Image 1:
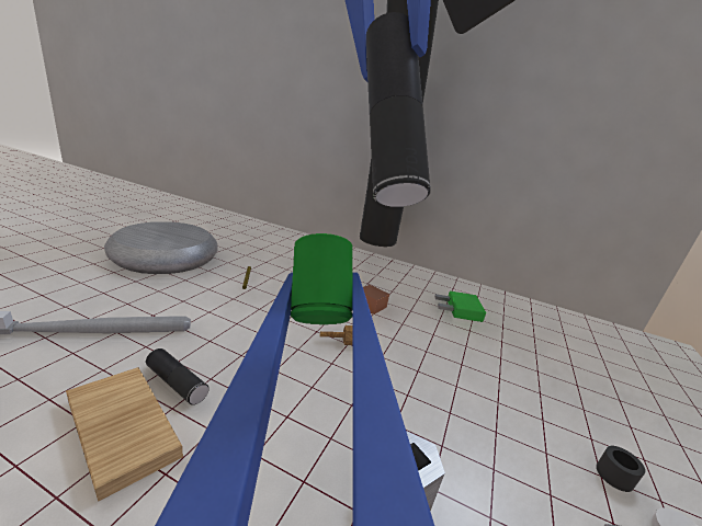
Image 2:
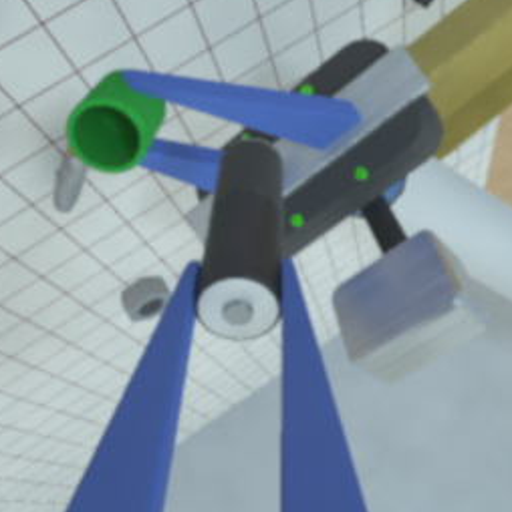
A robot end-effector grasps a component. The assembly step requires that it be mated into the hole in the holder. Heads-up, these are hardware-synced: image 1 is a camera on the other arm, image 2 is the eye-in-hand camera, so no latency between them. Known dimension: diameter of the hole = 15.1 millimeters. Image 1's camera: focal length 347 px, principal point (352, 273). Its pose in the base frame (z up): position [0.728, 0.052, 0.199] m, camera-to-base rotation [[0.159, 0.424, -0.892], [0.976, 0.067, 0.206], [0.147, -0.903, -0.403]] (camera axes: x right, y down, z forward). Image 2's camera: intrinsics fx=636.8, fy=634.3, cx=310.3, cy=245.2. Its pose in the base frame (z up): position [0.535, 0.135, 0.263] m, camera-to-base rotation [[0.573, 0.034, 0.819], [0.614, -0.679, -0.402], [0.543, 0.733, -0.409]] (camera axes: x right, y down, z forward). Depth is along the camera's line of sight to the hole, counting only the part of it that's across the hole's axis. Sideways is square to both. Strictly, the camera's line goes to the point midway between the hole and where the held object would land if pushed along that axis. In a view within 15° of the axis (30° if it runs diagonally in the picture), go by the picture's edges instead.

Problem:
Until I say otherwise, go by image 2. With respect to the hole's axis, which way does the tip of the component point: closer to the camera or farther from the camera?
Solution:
Closer
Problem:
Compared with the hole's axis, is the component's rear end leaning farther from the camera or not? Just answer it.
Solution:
Yes
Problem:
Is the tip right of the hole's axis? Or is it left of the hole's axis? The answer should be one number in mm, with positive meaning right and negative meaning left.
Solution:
31.5
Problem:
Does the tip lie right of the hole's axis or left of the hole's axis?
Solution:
Right
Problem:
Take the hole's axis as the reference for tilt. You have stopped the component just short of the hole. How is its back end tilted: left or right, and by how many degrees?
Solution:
Right, 3°
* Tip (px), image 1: (401, 195)
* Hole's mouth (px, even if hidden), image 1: (323, 244)
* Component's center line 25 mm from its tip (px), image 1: (395, 110)
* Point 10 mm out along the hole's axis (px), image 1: (324, 216)
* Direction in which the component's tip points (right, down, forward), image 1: [0.03, 0.97, -0.24]
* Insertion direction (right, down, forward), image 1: [0.00, 0.95, -0.31]
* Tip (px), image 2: (251, 164)
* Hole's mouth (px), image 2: (106, 137)
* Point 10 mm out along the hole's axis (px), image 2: (94, 154)
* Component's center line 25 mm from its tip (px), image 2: (245, 225)
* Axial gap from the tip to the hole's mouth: 2.9 mm
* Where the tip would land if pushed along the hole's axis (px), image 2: (252, 159)
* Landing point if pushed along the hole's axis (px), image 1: (402, 206)
